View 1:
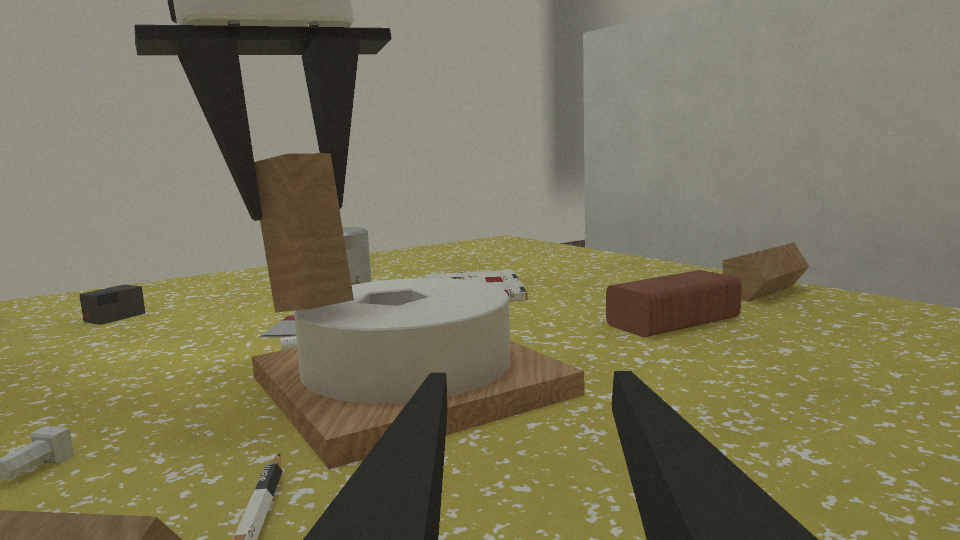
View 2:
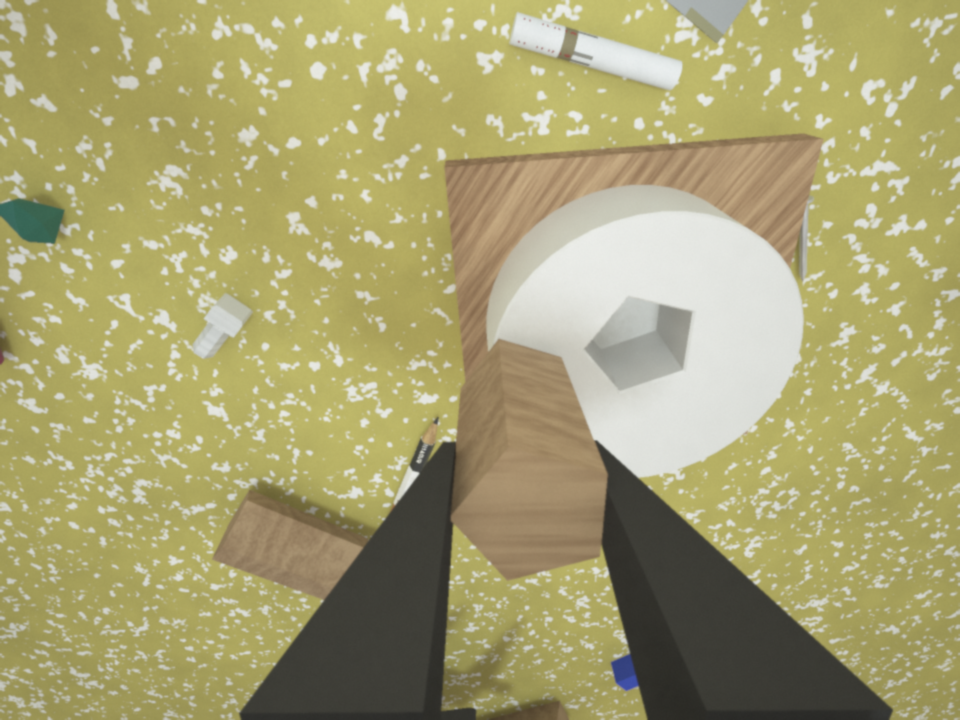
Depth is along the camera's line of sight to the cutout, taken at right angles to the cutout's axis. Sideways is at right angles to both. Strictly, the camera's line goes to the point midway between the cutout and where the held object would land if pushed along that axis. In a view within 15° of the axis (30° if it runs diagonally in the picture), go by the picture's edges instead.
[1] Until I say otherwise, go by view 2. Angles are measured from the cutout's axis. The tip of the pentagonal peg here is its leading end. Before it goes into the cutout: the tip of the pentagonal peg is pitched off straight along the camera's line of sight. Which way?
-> Away from the lens
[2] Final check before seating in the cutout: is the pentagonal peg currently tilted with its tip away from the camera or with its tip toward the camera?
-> It is tilted with its tip 10° away from the camera.
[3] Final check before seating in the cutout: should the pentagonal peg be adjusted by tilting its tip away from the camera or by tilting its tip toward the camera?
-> It should be adjusted by tilting its tip 10° toward the camera.
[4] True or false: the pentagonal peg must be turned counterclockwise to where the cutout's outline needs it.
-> True
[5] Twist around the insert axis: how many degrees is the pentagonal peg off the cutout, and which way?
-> 3°, clockwise
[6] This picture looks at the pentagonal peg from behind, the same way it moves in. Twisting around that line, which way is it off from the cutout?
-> Clockwise.
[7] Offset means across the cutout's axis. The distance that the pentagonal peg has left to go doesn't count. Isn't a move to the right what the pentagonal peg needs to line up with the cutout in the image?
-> Yes
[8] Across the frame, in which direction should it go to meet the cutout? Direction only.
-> right
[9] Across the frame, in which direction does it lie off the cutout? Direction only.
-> left
